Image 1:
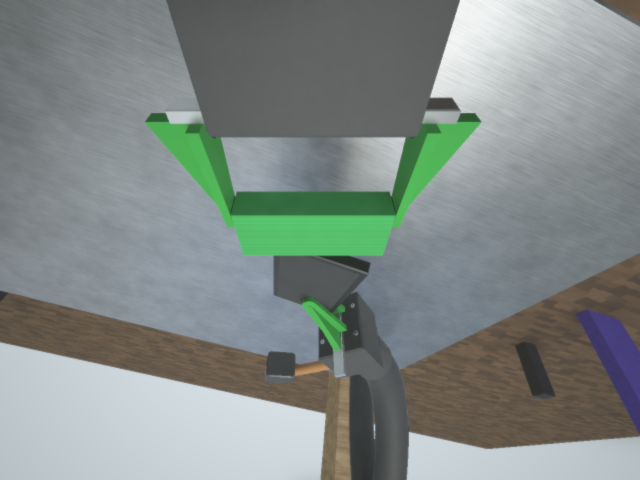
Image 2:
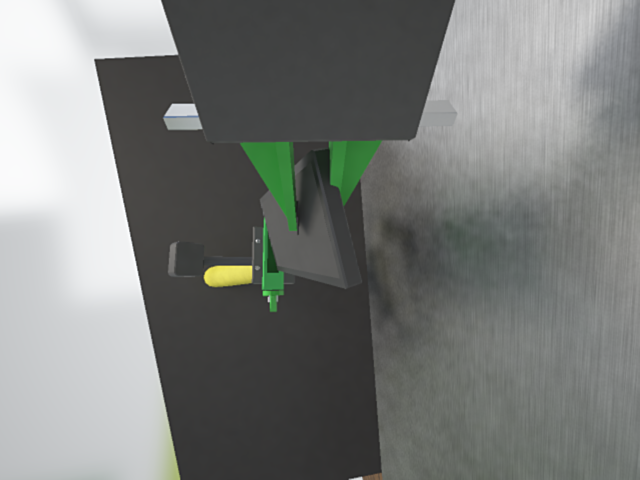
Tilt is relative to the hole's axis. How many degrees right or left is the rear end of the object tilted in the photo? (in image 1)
8° left.
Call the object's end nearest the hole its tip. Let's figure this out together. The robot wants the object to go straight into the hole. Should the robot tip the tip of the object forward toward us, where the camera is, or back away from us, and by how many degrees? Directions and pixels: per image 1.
Back away from us, 13 degrees.
